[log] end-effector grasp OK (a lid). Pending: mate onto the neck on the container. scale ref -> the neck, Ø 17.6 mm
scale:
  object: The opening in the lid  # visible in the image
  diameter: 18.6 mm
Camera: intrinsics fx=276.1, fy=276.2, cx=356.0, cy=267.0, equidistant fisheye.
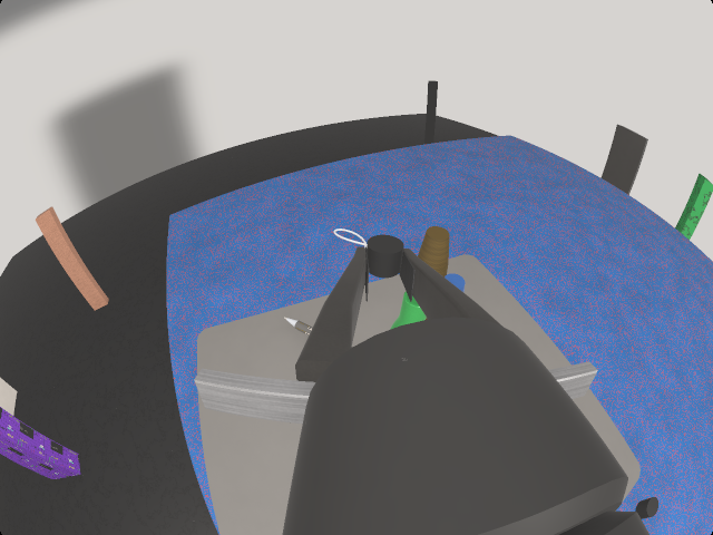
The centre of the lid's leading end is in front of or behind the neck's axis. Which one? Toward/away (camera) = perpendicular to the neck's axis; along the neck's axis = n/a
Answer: behind
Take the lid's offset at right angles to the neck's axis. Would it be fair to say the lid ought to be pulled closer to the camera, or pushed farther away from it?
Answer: pulled
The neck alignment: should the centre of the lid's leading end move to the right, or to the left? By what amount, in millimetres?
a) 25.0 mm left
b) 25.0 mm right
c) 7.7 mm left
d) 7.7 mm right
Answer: b
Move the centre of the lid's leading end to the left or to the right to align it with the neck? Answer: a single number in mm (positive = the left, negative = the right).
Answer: -25.0
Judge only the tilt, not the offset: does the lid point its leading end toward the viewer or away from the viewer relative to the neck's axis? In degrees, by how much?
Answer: 0°
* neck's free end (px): (417,297)
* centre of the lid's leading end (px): (383,267)
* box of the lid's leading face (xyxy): [365, 257, 400, 278]
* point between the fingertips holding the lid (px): (383,260)
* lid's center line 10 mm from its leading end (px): (384,254)
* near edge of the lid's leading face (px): (380,277)
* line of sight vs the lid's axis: 55°
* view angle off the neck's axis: 50°
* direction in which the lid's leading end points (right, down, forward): [-0.03, 0.81, 0.58]
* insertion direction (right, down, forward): [-0.05, 0.80, 0.59]
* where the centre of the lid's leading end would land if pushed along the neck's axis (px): (382,275)
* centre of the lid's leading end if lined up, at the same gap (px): (419,289)
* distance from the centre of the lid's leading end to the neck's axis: 29.1 mm
